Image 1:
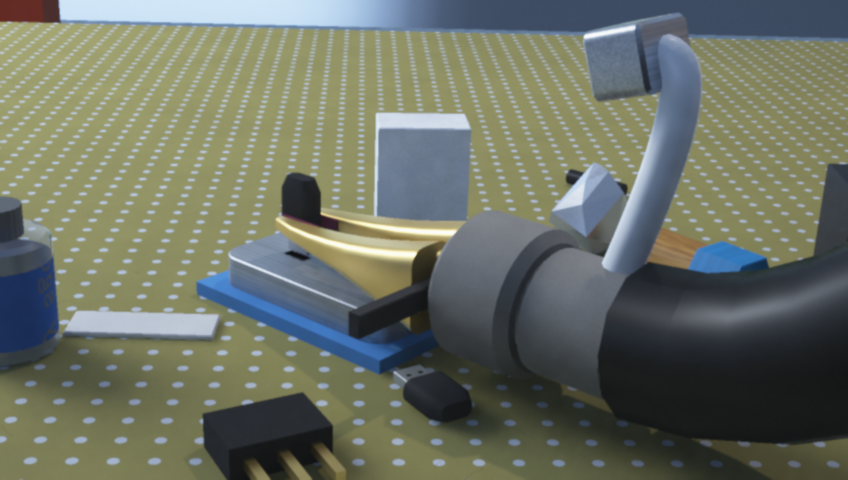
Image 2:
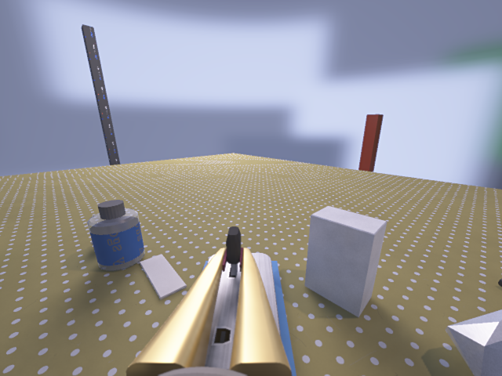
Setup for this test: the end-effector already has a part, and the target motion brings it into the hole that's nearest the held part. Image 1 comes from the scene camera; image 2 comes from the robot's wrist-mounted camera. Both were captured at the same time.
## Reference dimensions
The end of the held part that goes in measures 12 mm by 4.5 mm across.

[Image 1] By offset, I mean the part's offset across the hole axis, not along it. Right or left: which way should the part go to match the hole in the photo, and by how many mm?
Left, 1.7 mm

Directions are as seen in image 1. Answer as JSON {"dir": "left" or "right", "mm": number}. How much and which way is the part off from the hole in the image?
{"dir": "right", "mm": 1.7}
